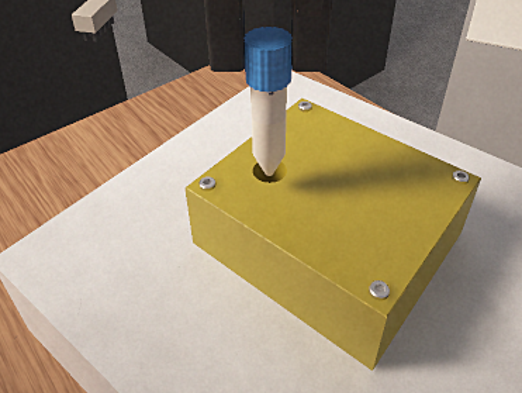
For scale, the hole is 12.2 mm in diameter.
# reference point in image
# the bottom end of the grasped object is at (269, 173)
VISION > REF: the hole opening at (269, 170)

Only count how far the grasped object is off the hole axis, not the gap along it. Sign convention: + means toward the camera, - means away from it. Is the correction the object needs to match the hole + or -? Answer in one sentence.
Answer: The correction is -.
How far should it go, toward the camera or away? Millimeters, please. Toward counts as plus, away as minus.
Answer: -9 mm
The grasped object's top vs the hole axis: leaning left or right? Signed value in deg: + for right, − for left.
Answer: 0
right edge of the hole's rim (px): (287, 170)
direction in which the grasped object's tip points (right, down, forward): [0.01, 0.78, 0.63]
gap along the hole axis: 7 mm
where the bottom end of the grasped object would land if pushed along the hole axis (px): (269, 188)
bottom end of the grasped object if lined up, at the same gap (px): (269, 155)
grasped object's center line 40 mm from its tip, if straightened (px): (269, 69)
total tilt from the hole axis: 0°
